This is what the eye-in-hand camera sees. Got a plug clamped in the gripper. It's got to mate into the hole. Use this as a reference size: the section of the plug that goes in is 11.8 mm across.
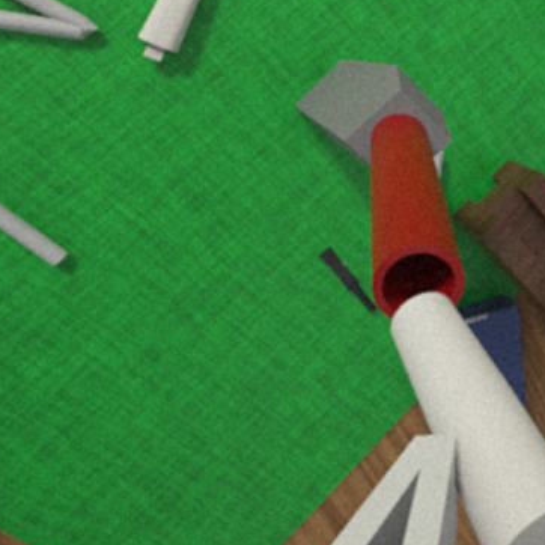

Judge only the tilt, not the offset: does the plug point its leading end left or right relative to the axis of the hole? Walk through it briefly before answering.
Leading end at [422, 319]
30 mm back along its center line: [508, 476]
If it were straight, that would be at [443, 475]
The difference has a component of 65.7 px right
At about 8.6 px/mm, that's 65.7 / 8.6 = 7.6 mm
Its tail end leans asin(7.6 / 30) = 15° that way, so its leading end points left
Answer: left
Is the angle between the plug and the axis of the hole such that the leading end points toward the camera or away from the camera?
toward
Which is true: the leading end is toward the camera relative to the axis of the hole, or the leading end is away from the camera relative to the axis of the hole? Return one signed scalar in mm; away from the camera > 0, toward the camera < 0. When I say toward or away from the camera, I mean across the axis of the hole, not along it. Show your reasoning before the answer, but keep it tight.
Leading end at [422, 319], hole at [419, 284]
Gap along the axis ≈ 5.4 mm
Pushed straight in, it lands at [419, 300]
Its miss has a component of 15.0 px away from the camera
Scale that way ≈ 5.18 px/mm
Offset = 15.0 / 5.18 = 2.9 mm
Answer: +2.9
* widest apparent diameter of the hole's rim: 75 px
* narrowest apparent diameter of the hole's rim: 62 px
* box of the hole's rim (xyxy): [381, 252, 455, 316]
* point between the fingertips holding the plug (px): [517, 480]
